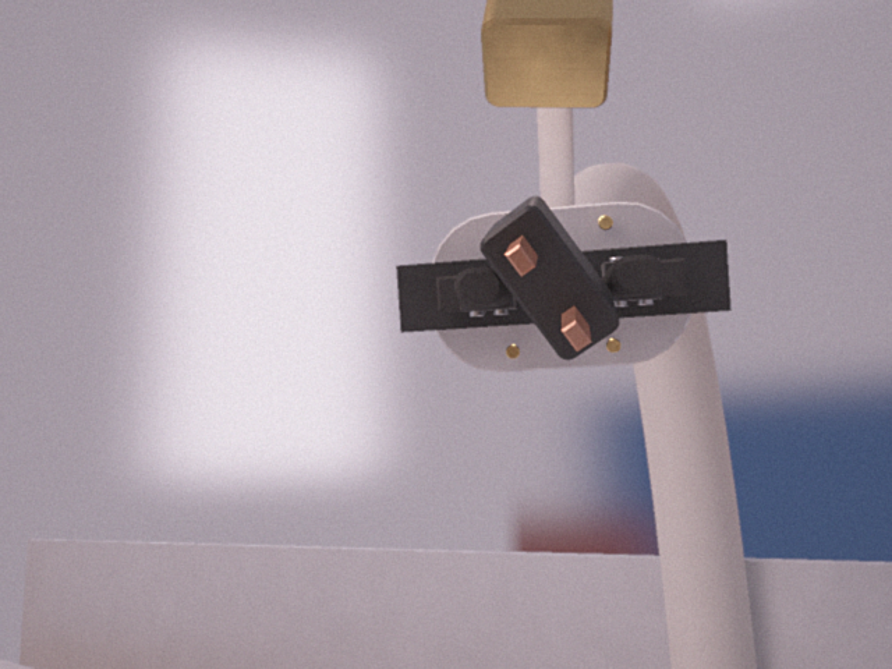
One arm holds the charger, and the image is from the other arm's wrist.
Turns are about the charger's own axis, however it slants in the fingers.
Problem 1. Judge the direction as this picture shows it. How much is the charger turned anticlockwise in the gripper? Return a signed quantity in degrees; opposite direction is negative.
+32

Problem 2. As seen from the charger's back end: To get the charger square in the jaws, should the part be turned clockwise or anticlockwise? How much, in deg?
anticlockwise, 32 degrees

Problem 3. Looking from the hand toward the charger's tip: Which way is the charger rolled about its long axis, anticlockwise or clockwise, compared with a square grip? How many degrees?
clockwise, 32 degrees
